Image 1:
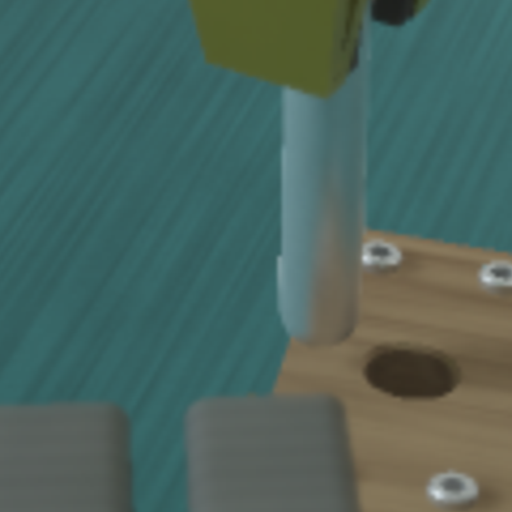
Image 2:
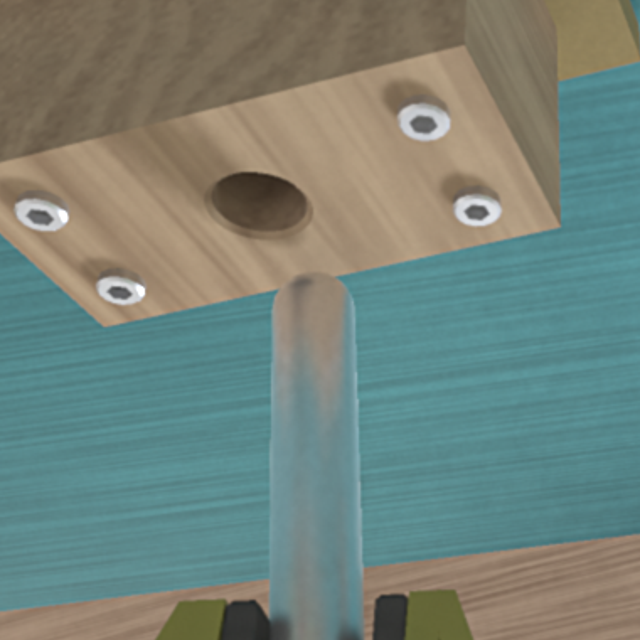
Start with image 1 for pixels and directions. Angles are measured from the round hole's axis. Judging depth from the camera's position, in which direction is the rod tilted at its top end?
Toward the camera's position

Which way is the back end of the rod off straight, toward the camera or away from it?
Toward the camera, by 4°.

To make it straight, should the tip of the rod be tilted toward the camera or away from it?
The tip should be tilted 4° toward the camera.

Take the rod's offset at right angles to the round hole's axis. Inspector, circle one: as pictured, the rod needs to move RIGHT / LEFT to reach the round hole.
Right

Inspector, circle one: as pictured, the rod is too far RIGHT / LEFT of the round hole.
Left

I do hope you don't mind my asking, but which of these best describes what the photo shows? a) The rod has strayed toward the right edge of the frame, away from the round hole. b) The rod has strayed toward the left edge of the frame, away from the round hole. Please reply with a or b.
b

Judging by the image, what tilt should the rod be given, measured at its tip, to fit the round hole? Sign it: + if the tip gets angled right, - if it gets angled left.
-4°

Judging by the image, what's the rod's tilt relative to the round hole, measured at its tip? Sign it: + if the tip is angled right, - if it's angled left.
4°

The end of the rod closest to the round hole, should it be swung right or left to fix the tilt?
It should be swung left.
